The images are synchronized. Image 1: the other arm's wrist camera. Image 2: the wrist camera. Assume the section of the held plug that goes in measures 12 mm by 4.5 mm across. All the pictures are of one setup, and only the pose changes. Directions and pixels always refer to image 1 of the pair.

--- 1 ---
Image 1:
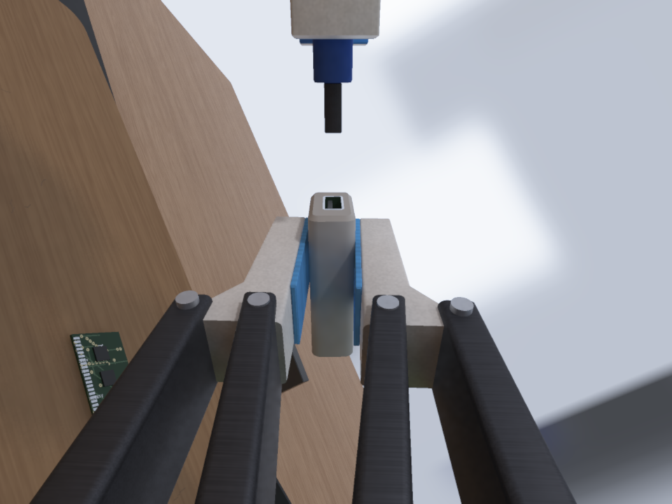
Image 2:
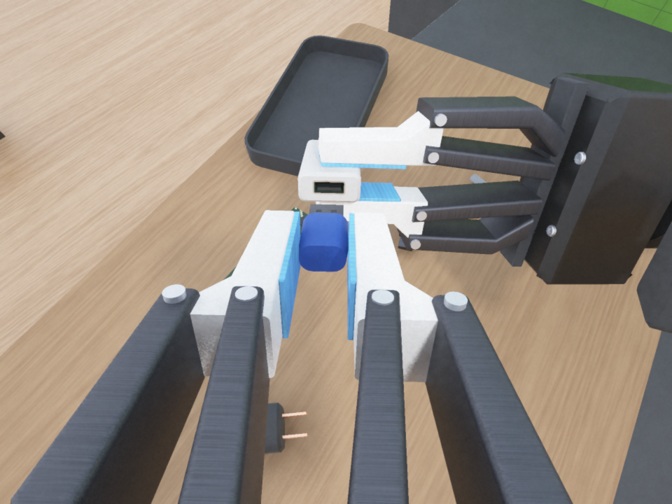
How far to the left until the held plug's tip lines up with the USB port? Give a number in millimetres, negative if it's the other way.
0
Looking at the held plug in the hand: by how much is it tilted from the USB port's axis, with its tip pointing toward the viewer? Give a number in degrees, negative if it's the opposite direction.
0
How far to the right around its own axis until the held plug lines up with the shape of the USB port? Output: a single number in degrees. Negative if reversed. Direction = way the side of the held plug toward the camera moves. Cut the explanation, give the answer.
0
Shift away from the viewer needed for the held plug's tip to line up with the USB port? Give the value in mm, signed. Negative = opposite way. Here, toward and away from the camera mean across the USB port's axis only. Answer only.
0
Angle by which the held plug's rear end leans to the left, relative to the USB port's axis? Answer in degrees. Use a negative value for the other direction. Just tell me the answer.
0
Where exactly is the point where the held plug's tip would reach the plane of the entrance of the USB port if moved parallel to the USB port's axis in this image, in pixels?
(333, 202)
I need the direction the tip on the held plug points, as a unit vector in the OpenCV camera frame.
[0.00, 0.91, 0.41]

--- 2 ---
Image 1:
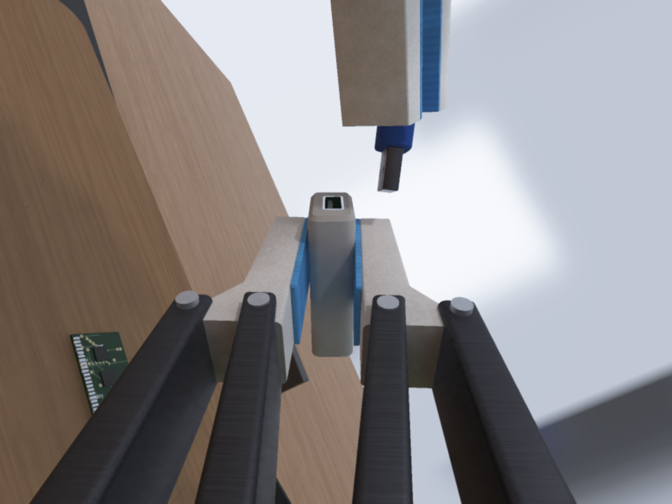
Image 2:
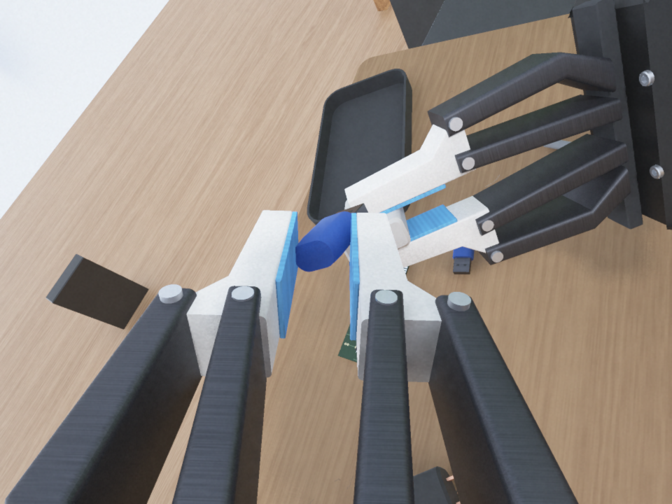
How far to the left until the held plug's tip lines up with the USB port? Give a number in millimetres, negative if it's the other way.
16
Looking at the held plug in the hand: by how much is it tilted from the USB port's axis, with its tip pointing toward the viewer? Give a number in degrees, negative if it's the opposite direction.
19
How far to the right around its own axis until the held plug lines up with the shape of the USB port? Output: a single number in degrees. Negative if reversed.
0
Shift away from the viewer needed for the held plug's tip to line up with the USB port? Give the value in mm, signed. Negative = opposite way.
-3
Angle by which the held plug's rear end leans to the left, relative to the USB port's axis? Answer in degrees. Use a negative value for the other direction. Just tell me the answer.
-5
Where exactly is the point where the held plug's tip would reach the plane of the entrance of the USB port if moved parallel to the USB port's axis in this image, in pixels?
(386, 200)
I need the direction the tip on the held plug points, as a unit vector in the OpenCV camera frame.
[-0.11, 0.99, 0.09]

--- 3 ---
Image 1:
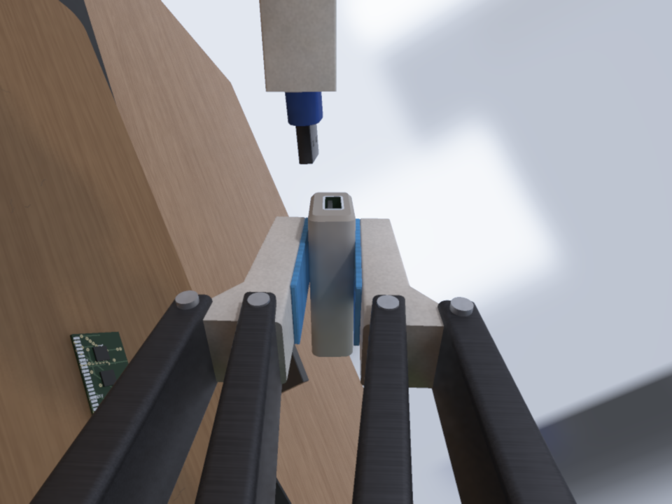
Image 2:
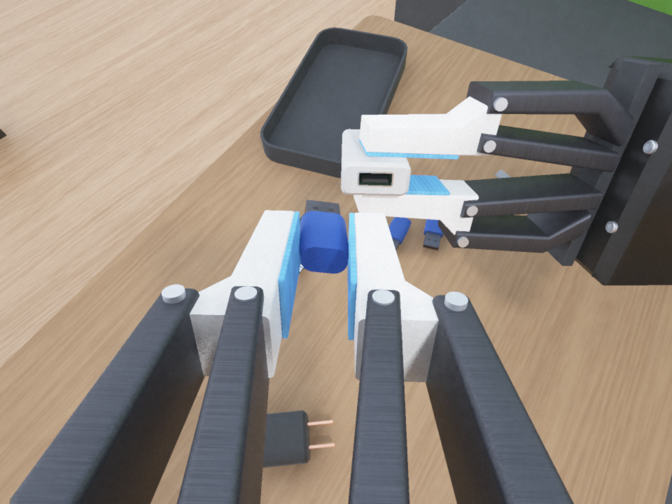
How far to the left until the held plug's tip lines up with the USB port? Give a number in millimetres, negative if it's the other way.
-7
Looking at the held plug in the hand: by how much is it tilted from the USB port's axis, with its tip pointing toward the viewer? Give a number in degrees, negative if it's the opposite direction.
-4
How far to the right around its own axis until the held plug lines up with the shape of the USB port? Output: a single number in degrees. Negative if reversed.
8
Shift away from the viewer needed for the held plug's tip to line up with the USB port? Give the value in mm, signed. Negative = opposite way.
-20
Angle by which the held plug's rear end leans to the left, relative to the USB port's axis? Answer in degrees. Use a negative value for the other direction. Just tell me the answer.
3
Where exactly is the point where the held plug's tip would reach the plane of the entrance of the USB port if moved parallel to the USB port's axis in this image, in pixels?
(310, 185)
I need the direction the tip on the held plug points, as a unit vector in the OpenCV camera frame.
[0.05, 0.88, 0.47]

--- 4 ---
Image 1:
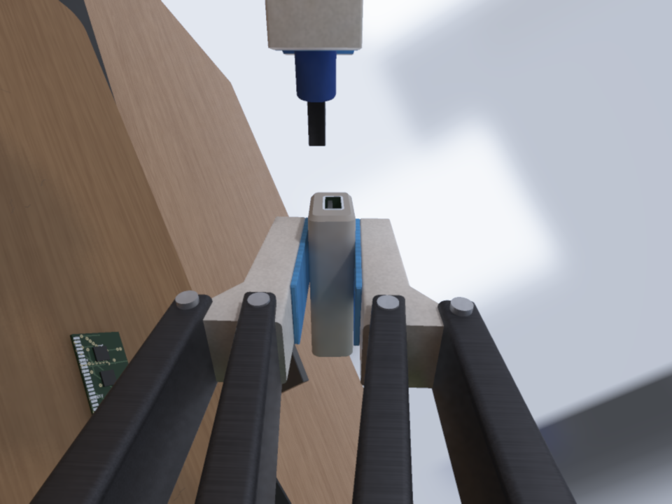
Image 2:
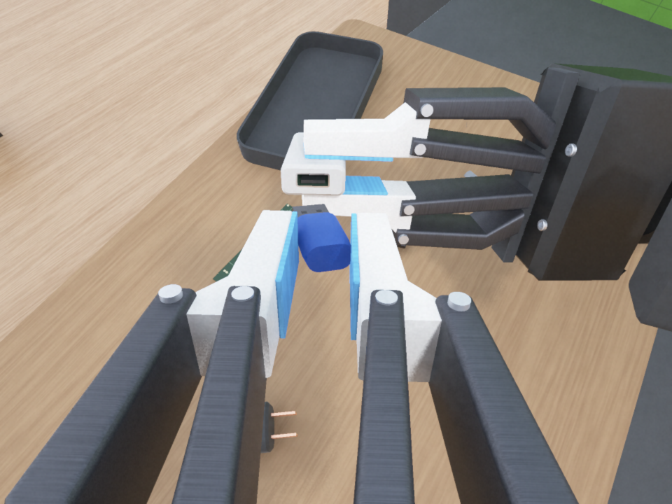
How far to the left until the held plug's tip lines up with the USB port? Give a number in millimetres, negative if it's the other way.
-4
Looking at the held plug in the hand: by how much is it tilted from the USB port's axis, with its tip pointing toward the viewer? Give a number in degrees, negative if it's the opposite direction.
-16
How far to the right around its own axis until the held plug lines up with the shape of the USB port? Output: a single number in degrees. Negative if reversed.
0
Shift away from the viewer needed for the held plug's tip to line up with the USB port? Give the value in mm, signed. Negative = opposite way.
0
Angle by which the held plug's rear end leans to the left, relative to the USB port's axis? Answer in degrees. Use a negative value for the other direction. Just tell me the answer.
0
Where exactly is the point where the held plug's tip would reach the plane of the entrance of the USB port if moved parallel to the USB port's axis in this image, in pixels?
(318, 202)
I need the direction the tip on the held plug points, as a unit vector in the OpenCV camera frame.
[-0.01, 0.77, 0.64]
